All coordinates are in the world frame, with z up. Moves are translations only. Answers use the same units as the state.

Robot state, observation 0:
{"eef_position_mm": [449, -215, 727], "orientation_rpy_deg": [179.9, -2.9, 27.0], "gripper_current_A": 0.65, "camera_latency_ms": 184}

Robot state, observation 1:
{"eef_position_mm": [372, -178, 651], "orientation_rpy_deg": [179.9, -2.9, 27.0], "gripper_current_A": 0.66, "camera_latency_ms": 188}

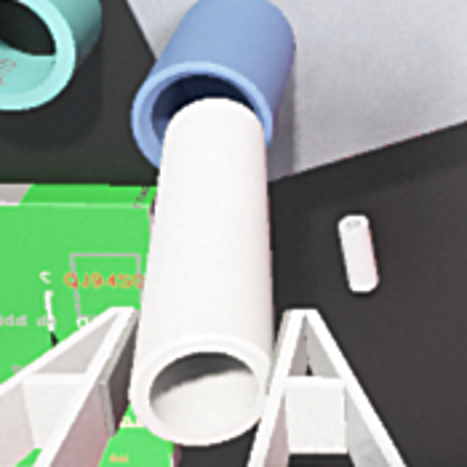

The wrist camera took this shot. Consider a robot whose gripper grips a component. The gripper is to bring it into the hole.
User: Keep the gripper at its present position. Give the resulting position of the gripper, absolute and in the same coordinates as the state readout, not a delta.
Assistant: [372, -178, 651]

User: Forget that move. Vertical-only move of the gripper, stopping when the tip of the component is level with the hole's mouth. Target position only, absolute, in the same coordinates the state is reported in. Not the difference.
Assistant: [372, -178, 644]

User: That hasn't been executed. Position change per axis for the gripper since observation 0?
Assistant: [-77, 37, -76]

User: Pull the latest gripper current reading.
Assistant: 0.66 A
